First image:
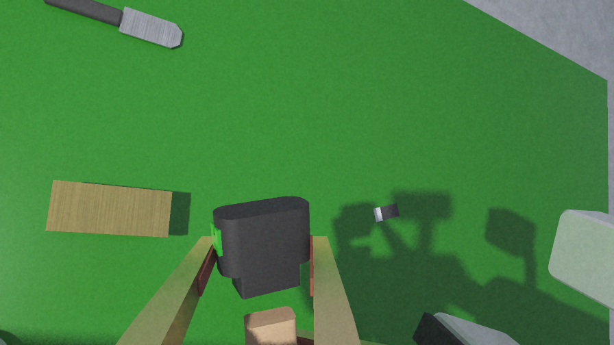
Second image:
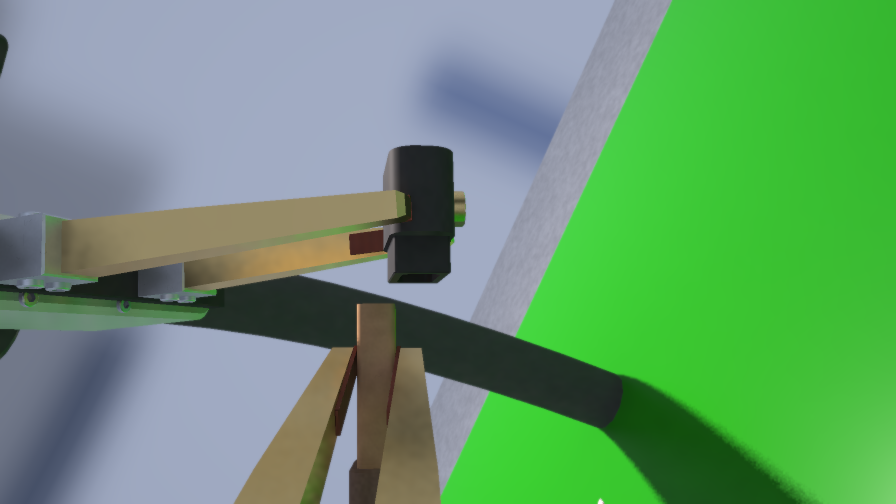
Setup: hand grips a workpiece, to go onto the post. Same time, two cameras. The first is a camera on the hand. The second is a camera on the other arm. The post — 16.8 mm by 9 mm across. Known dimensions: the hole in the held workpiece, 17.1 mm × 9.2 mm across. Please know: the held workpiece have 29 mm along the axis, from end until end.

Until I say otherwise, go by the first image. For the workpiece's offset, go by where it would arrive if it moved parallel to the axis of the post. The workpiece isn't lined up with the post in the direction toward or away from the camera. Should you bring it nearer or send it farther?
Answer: Nearer

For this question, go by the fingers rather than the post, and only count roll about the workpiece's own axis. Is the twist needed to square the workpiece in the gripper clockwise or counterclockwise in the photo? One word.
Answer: clockwise

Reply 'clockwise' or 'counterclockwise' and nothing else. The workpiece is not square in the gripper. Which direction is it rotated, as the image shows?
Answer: counterclockwise

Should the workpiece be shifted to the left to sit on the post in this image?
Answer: No

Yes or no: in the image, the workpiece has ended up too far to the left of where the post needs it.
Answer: Yes

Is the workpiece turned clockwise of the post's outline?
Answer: No.

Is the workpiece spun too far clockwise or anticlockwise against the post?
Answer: anticlockwise
